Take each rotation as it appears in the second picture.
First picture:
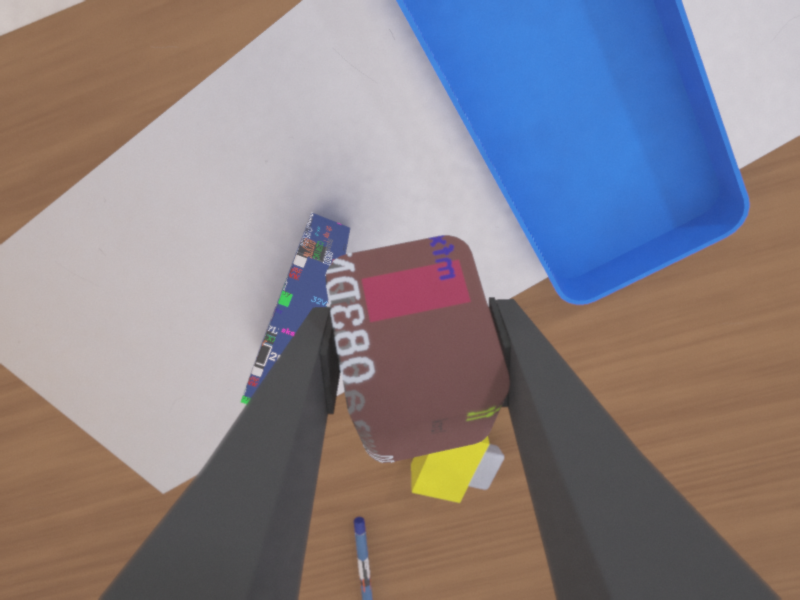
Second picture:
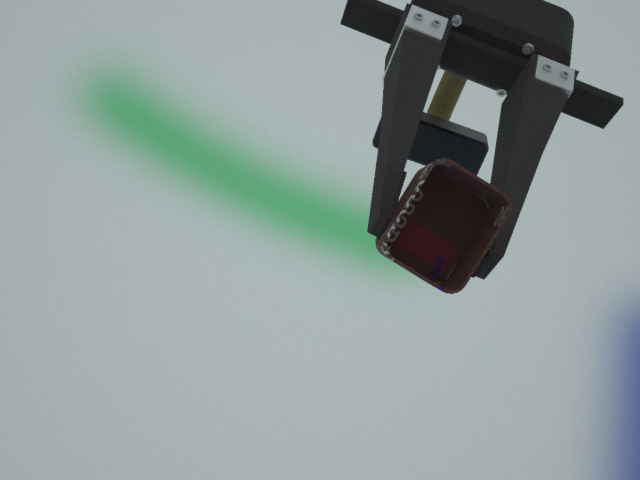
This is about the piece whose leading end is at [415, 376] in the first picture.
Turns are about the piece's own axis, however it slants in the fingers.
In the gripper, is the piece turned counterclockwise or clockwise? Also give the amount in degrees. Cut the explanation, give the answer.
clockwise, 10°
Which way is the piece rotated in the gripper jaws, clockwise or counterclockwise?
clockwise
